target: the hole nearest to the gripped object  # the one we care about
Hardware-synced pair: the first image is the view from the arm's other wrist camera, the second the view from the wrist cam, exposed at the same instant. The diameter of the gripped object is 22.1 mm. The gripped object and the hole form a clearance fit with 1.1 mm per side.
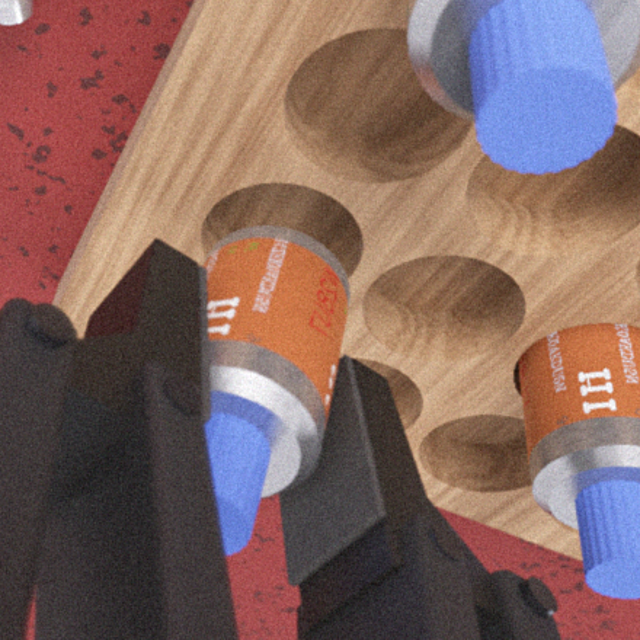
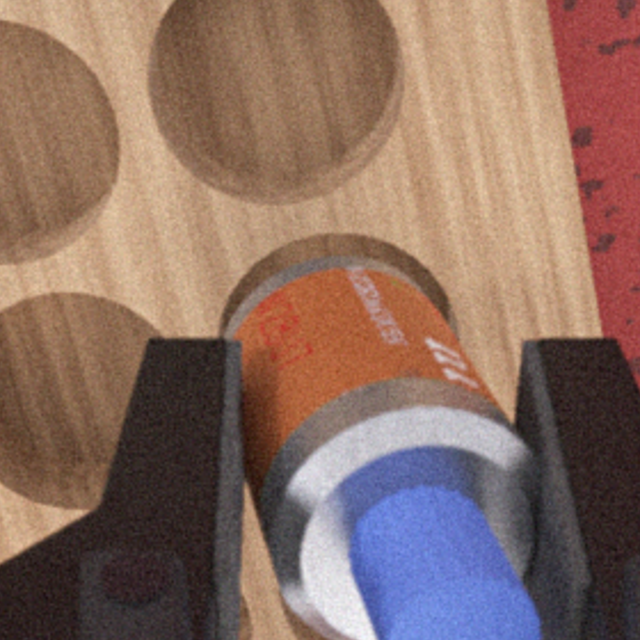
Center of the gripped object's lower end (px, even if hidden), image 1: [276, 281]
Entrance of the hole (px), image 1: [280, 244]
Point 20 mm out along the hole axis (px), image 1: [268, 346]
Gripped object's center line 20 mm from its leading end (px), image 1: [249, 369]
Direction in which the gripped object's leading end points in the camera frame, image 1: [0.28, -0.59, 0.76]
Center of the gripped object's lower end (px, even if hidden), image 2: [327, 354]
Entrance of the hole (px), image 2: [337, 348]
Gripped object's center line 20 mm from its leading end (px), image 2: [375, 455]
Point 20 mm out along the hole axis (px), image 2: [344, 431]
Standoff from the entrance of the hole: 5.8 mm
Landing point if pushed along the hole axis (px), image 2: [326, 332]
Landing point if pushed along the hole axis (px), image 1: [279, 254]
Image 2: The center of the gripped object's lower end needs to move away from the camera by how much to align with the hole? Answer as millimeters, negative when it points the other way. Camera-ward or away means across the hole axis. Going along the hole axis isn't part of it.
+1.8
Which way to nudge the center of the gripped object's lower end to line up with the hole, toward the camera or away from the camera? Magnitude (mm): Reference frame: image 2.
1.8 mm away
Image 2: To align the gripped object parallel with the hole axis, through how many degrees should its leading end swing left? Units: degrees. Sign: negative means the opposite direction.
-10
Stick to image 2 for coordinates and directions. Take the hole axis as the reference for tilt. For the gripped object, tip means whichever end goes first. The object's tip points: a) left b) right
a
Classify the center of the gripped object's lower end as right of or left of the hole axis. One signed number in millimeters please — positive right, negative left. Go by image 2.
-1.0
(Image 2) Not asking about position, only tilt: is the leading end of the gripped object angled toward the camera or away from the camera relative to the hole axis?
Toward
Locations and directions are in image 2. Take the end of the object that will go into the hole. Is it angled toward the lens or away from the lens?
Toward the lens
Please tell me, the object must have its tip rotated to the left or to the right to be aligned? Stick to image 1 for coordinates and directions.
To the left.
